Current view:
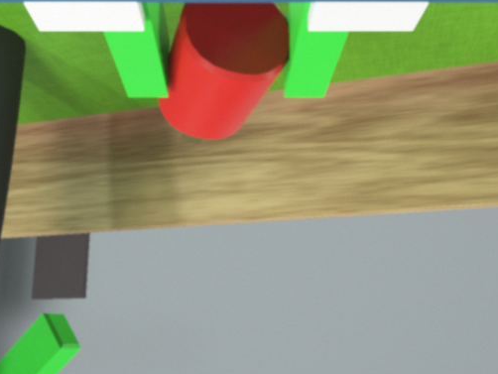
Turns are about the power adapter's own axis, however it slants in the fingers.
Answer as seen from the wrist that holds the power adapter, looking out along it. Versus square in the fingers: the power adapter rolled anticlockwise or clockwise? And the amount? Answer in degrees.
Clockwise, 5°
